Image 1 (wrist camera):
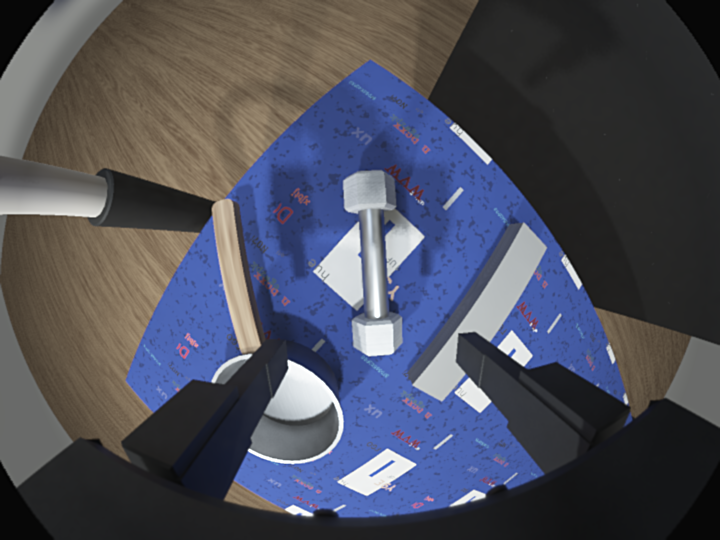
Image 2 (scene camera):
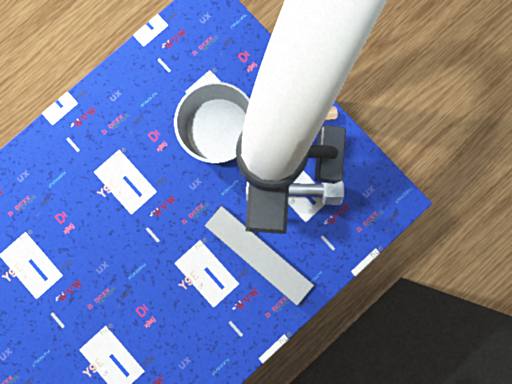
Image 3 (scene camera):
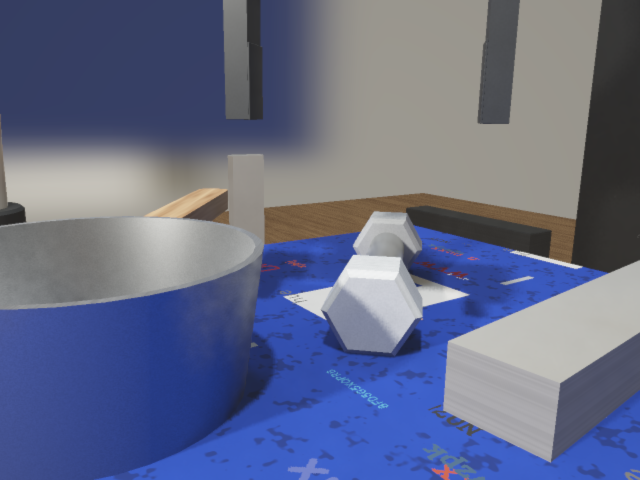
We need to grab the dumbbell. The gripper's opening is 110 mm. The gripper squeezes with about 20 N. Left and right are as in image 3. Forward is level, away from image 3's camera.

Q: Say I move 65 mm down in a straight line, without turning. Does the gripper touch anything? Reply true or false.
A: false
